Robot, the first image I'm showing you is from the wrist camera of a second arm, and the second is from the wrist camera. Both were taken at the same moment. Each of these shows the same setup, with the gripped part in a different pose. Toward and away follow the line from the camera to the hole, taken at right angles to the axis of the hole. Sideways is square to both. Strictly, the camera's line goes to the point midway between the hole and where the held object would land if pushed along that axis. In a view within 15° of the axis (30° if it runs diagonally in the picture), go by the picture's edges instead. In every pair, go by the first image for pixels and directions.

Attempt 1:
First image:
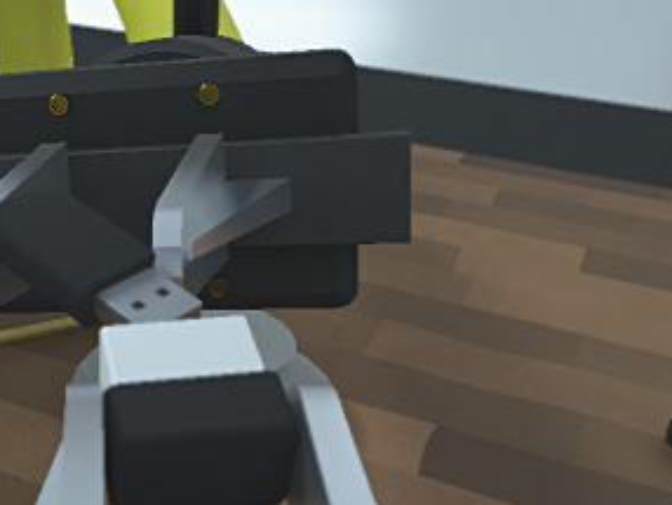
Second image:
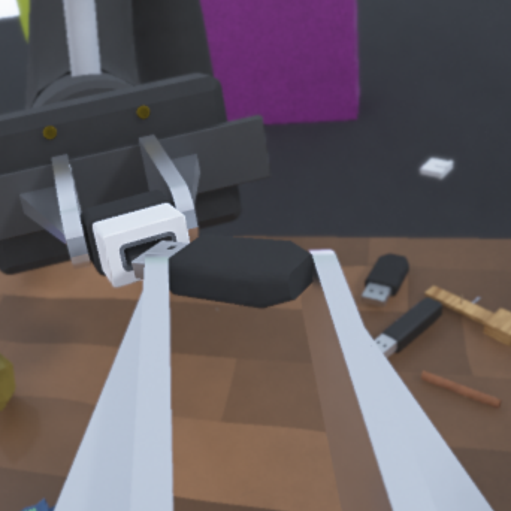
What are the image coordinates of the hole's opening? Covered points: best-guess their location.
[170, 355]
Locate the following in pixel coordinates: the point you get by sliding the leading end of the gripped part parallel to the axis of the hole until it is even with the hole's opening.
[181, 352]
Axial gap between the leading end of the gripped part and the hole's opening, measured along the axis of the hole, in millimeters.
5.6 mm

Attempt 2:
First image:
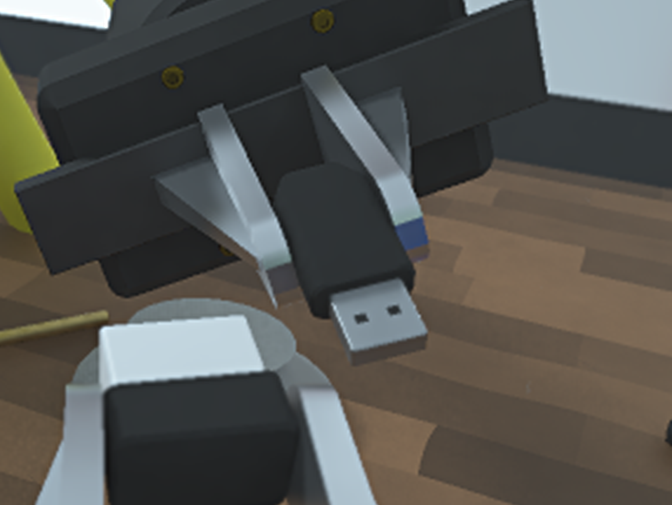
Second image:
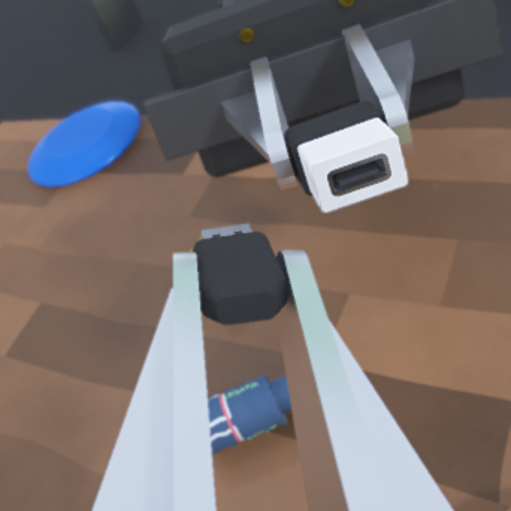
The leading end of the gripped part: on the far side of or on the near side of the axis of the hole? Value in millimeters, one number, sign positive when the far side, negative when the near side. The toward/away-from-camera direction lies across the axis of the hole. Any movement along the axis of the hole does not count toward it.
16.6
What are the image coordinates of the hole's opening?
[170, 355]
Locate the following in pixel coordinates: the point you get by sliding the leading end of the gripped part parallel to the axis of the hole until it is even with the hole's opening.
[390, 352]
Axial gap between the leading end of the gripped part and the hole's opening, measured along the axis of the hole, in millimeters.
0.5 mm

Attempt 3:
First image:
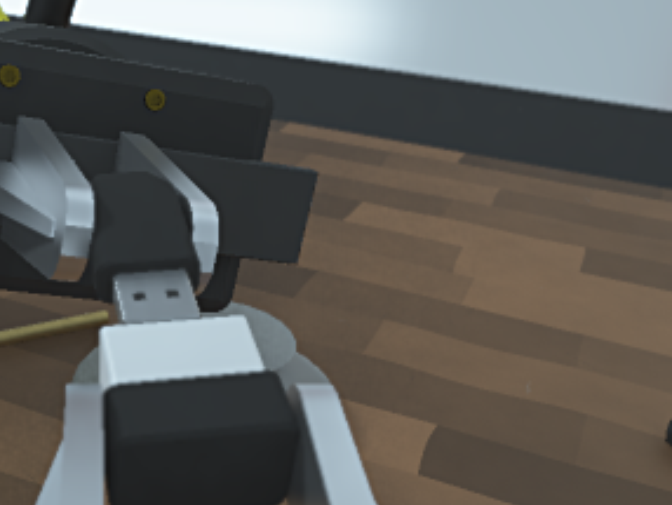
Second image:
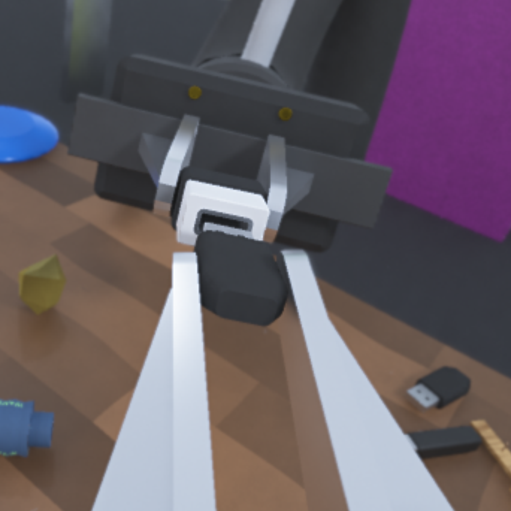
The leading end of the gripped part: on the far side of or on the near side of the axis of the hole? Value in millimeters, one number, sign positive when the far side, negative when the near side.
0.0
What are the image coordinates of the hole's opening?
[170, 355]
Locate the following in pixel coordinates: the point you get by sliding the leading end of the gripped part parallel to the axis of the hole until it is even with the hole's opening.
[169, 355]
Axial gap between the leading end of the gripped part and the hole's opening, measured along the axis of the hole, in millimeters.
6.0 mm

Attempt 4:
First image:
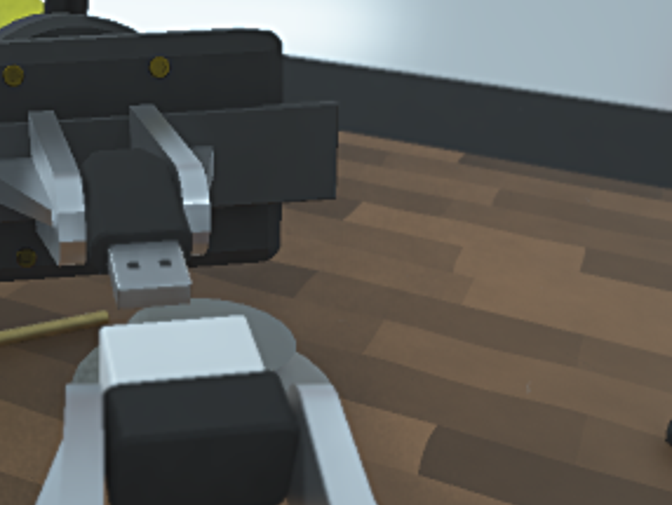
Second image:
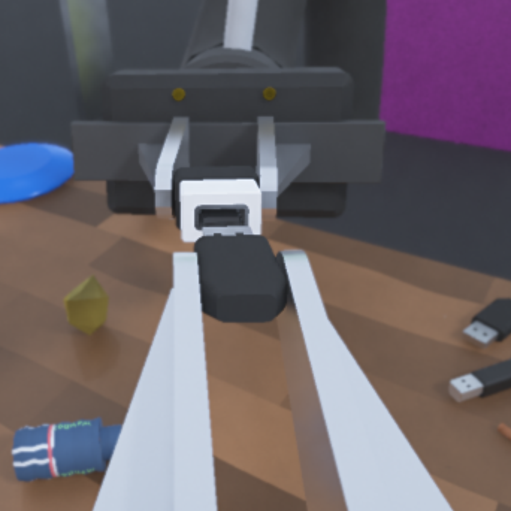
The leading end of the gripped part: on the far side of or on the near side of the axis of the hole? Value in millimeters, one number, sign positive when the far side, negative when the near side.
0.0
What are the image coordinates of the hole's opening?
[170, 355]
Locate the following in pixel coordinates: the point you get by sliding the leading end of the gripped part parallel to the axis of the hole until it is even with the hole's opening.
[170, 355]
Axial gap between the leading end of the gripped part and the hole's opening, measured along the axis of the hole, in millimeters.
13.9 mm

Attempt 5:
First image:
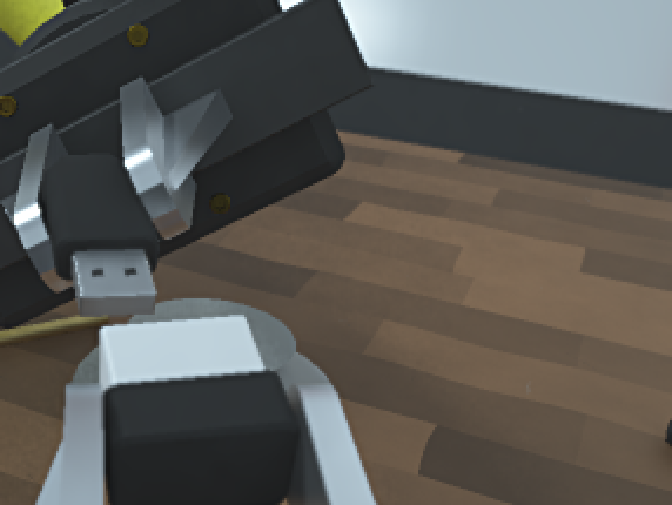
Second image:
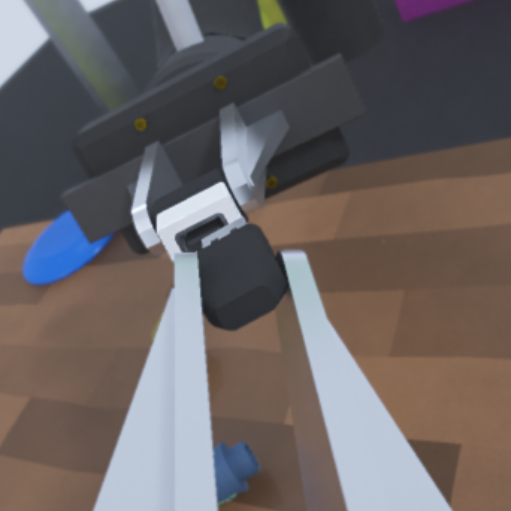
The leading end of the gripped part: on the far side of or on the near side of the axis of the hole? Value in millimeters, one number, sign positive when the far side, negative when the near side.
-2.3
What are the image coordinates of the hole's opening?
[170, 355]
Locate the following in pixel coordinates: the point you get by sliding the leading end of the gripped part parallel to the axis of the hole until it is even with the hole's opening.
[129, 353]
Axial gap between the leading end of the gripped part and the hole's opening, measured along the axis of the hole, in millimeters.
11.2 mm

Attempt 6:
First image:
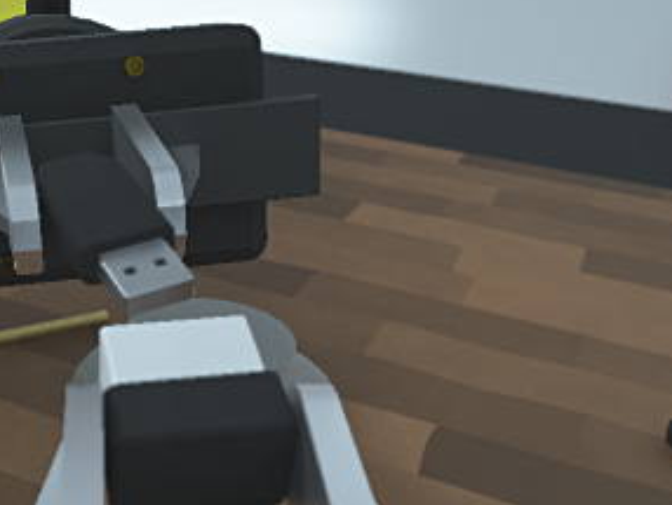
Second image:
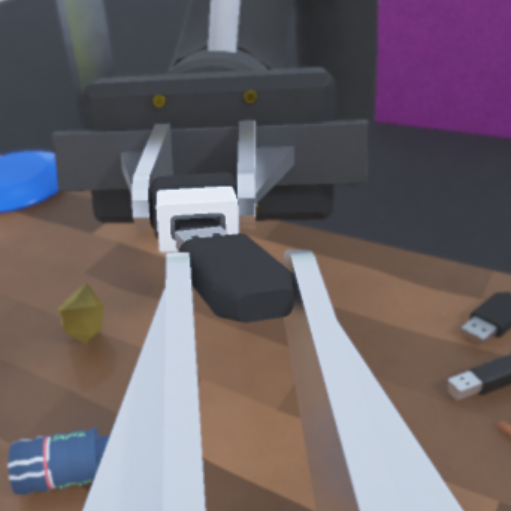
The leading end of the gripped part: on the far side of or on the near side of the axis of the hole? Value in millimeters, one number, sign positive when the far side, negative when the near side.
-1.3
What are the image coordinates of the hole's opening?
[170, 355]
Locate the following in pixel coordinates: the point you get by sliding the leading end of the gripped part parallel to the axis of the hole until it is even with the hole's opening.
[174, 347]
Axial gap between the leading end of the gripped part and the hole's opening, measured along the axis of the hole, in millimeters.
11.8 mm
